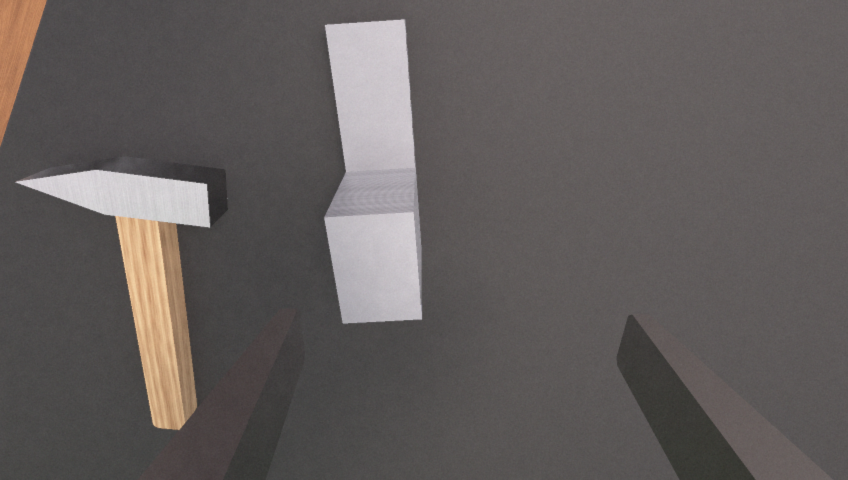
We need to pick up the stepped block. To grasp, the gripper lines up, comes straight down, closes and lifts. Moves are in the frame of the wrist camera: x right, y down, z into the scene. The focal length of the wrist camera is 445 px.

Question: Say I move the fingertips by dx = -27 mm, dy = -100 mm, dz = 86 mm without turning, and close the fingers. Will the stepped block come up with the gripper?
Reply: No.

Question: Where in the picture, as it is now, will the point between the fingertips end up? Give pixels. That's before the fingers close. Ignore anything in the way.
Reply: (376, 36)

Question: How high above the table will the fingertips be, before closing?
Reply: 33 mm

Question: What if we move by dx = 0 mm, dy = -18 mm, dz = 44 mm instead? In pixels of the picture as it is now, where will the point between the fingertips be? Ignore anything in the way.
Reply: (451, 245)

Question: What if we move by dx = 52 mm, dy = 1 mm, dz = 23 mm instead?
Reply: (660, 319)

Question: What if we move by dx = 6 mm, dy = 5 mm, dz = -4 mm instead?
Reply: (494, 365)

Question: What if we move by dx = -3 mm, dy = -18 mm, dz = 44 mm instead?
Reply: (441, 244)

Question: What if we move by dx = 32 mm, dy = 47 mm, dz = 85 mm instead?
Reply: (526, 408)

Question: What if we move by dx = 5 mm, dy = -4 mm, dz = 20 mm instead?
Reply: (475, 301)

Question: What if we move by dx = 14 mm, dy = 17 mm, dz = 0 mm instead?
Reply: (533, 416)

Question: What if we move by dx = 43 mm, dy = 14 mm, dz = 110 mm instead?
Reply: (538, 314)
